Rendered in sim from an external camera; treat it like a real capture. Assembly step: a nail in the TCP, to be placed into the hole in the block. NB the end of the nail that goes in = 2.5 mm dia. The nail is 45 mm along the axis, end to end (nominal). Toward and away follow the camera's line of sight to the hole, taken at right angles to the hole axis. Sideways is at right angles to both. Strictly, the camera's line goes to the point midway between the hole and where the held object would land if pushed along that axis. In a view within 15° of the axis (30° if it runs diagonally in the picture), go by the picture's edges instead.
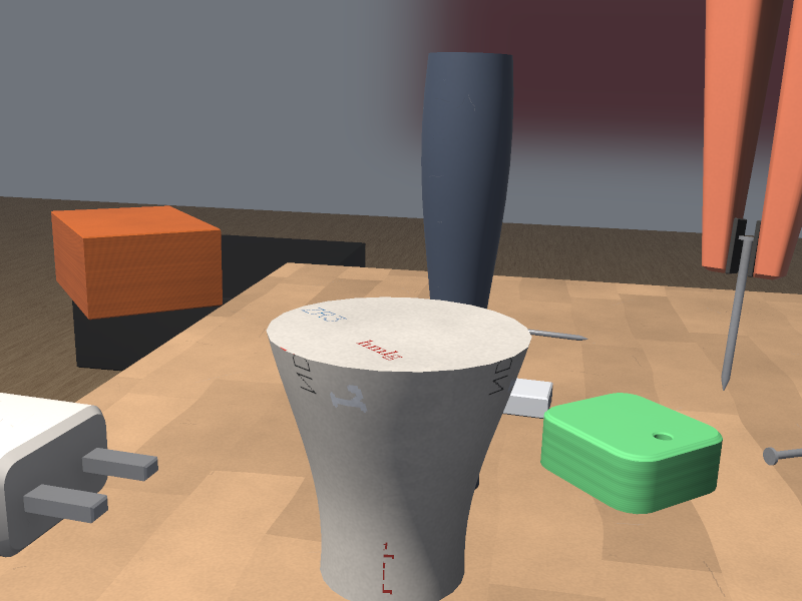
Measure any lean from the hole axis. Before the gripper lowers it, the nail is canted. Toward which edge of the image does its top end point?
Right
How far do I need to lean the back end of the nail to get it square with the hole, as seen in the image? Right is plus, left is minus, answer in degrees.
-2°
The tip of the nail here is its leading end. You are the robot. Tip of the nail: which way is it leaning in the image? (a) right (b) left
b
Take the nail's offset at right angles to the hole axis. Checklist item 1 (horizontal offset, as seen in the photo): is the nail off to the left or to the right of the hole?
Right
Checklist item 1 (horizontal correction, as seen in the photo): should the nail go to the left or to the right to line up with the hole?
Left
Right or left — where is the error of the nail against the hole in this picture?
Right
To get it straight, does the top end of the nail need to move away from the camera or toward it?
Toward
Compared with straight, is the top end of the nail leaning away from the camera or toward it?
Away
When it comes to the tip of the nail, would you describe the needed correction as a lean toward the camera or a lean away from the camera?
Away
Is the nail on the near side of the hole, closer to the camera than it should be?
No
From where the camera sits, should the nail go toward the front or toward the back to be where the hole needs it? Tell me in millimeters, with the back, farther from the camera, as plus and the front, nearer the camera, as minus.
-17.1 mm
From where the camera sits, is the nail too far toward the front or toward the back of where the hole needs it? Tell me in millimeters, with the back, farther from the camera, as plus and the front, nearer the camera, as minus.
+17.1 mm
